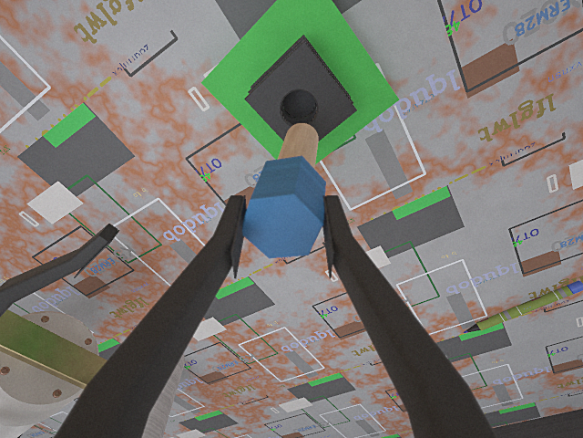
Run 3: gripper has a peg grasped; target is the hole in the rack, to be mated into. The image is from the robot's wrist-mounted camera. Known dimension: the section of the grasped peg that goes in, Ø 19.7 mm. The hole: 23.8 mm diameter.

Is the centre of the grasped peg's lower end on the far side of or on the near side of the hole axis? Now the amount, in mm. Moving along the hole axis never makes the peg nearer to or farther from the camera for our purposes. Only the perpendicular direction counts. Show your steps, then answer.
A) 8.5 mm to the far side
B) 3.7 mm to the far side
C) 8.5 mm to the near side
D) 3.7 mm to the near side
Tip at (302, 139), hole at (298, 109)
Gap along the axis ≈ 31.1 mm
Pushed straight in, it lands at (301, 122)
Its miss has a component of 12.6 px to the far side
Scale that way ≈ 1.49 px/mm
Offset = 12.6 / 1.49 = 8.5 mm
=> A
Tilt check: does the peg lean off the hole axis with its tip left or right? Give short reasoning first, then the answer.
Tip at (302, 139)
50 mm back along its center line: (292, 178)
If it were straight, that would be at (302, 178)
The difference has a component of 10.2 px left
At about 2.09 px/mm, that's 10.2 / 2.09 = 4.9 mm
Its back end leans asin(4.9 / 50) = 6° that way, so its tip points right
=> Right
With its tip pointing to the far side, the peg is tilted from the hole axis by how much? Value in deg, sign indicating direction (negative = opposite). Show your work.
If it were straight, the peg would be seen about 21° from end-on
It's seen about 22° from end-on
Its back end leans 22 - 21 = 1° to the far side, so its tip points to the near side
=> -1
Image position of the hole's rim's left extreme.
(281, 109)
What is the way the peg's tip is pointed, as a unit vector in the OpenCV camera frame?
[0.12, -0.57, 0.81]
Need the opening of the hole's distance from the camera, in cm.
23.2 cm
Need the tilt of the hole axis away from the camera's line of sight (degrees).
17°
